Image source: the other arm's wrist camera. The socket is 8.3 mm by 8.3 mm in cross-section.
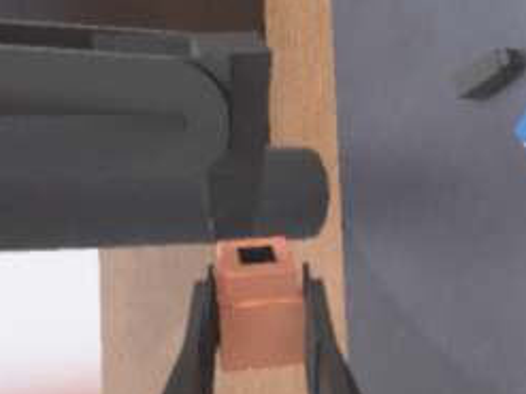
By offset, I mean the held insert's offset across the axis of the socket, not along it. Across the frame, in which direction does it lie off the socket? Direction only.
left
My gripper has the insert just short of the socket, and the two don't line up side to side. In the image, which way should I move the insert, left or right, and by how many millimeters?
Right, 6 mm
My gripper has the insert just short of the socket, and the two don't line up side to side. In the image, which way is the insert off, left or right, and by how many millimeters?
Left, 6 mm
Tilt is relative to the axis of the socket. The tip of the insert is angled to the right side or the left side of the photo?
It is angled to the left side.
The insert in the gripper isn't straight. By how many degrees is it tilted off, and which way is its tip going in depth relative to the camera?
3°, tip away from the camera
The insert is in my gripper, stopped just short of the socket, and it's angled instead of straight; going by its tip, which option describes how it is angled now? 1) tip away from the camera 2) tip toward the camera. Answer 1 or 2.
1
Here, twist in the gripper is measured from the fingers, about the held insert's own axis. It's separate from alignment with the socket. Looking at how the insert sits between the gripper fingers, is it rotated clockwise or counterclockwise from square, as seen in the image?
Counterclockwise
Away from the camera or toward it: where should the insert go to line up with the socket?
Away from it
